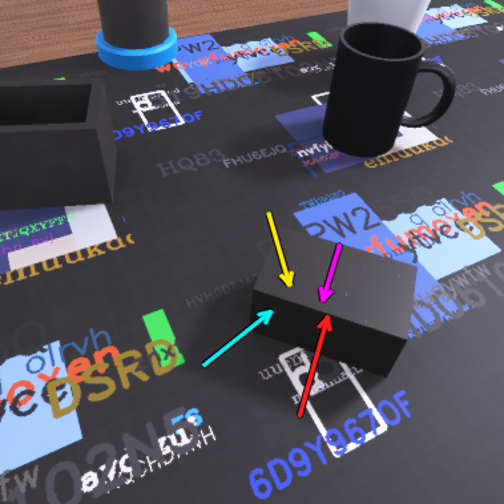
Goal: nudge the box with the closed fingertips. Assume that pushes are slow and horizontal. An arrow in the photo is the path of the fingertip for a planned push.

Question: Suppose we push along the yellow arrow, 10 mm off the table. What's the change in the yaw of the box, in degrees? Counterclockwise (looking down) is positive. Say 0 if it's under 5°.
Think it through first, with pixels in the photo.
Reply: The push goes from (268, 213) to (289, 284).
In the photo, it goes mostly down.
The center of mass is at (331, 299). Projected to the push's height, it's at (328, 310).
The push's line passes left of the center of mass.
Pushing down, left of the center of mass, turns it counterclockwise.
Answer: 17
